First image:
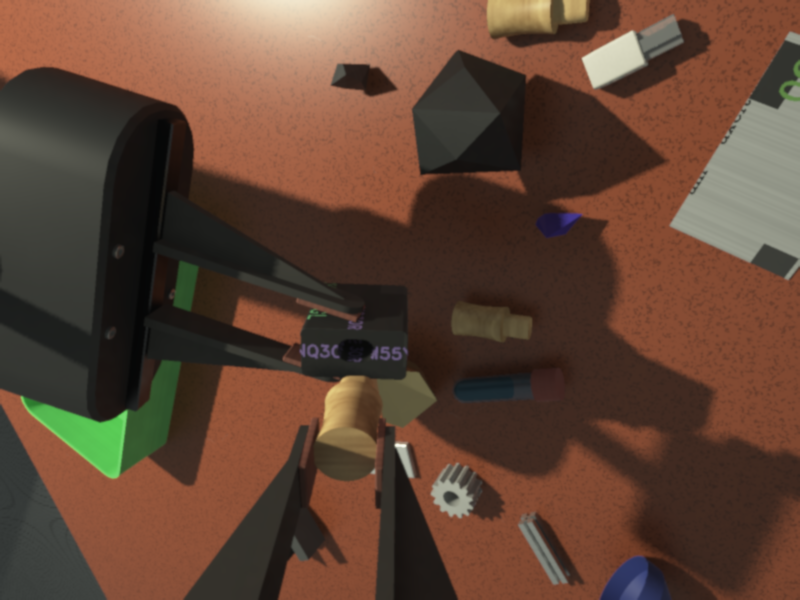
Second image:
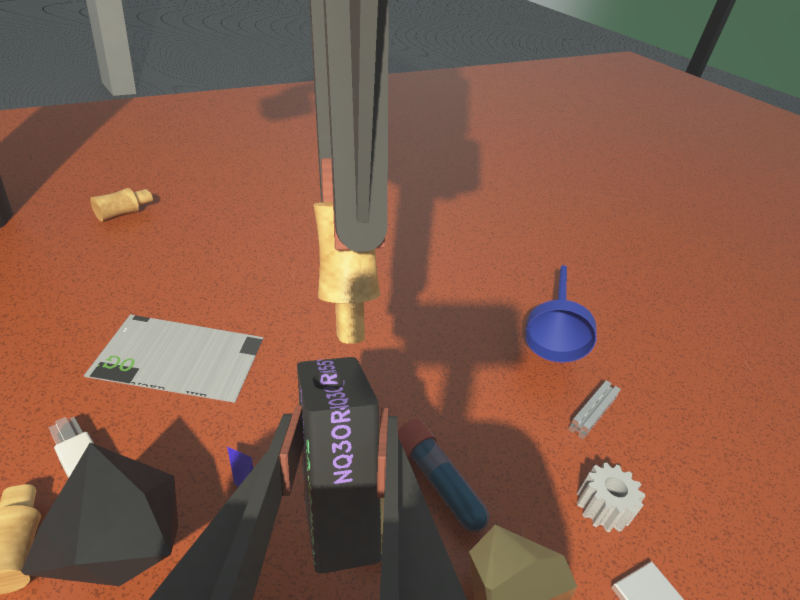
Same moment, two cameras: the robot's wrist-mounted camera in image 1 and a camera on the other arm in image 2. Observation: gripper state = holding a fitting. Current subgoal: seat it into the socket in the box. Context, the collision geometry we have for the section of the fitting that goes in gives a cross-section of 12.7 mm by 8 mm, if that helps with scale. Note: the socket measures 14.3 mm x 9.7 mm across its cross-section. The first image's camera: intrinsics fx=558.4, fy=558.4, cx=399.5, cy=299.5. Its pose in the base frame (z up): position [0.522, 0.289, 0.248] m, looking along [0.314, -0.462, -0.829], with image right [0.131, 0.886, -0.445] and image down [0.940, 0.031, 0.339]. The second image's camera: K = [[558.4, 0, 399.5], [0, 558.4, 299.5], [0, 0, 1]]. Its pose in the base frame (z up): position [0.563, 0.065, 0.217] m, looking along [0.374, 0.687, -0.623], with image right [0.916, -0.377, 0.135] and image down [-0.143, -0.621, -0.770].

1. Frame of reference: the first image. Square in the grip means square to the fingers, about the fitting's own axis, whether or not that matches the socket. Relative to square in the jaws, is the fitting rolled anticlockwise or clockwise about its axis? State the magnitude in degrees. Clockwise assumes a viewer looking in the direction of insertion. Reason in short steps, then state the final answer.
Across its tip, its midline runs from (340, 385) to (373, 385)
Square in the fingers, that would run from (340, 385) to (373, 385)
So it's rolled about 0°
Answer: 0°

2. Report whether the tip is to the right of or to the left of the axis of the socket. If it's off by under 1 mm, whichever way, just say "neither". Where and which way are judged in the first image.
Right

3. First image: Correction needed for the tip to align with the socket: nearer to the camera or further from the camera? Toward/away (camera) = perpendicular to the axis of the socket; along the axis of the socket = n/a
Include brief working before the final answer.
The first image: tip at (357, 385), socket at (355, 350)
The second image: tip at (350, 337), socket at (328, 380)
Let g be the gap along the axis, d the offset away from the first image's camera, and s the offset to the right in the first image
s ≈ 2.8 mm
In the first image it looks 12.2 mm out along the axis: 0.44 g + 0.9 d - 0.01 s = 12.2
In the second image it looks 12.9 mm out along the axis: 0.92 g - 0.02 d + 0.38 s = 12.9
Solving: g = 13.0 mm, d = 7.2 mm
Answer: Nearer
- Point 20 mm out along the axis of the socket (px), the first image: (350, 376)
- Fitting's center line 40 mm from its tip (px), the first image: (346, 452)
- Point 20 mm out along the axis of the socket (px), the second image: (326, 318)
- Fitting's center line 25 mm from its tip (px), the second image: (347, 258)
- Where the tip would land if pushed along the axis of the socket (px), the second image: (351, 376)
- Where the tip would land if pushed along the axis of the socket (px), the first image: (359, 368)
